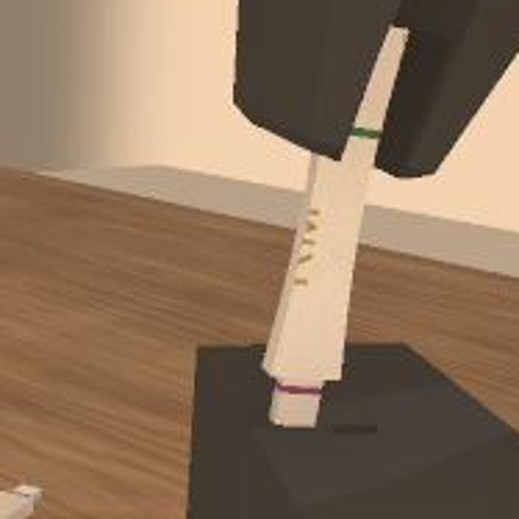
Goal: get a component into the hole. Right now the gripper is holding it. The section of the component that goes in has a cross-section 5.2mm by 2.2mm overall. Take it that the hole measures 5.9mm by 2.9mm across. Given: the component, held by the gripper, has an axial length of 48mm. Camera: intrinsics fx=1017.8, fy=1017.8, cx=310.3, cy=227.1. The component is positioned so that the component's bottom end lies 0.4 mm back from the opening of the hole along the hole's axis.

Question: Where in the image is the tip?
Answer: x=291, y=422
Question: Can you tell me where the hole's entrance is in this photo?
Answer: x=354, y=429
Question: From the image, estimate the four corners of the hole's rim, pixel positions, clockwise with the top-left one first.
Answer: x=327, y=426, x=372, y=424, x=381, y=433, x=335, y=435
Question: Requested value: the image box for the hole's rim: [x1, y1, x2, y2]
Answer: [327, 424, 381, 435]
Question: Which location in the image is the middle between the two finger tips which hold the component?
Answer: x=329, y=151
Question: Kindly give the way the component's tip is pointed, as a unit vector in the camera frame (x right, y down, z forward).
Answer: [-0.18, 0.97, 0.15]
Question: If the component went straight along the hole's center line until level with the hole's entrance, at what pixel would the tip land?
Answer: x=291, y=425
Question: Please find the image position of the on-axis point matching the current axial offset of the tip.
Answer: x=354, y=426
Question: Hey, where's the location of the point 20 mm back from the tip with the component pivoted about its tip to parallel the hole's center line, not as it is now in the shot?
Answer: x=304, y=261
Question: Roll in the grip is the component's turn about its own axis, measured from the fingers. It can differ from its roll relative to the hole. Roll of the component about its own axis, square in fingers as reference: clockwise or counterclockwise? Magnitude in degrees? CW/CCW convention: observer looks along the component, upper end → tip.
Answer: Hard to tell from this view: probably between 42° clockwise and 11° clockwise. A closer look or another angle would help.
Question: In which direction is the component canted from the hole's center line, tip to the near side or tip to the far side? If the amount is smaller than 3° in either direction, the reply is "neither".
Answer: neither
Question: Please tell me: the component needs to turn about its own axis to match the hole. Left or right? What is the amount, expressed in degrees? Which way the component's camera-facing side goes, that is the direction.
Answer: Unclear from this view: somewhere between 8° left and 23° right. I'd look again from closer, or from another side.
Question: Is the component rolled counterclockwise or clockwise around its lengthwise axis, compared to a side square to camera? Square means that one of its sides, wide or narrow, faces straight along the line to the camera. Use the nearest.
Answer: Counterclockwise
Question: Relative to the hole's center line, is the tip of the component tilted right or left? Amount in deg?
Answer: 6° left
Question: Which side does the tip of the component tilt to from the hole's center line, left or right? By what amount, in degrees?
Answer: 6° left
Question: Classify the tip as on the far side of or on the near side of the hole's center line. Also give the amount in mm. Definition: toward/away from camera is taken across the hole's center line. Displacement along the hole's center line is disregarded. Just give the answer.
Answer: 1 mm to the near side
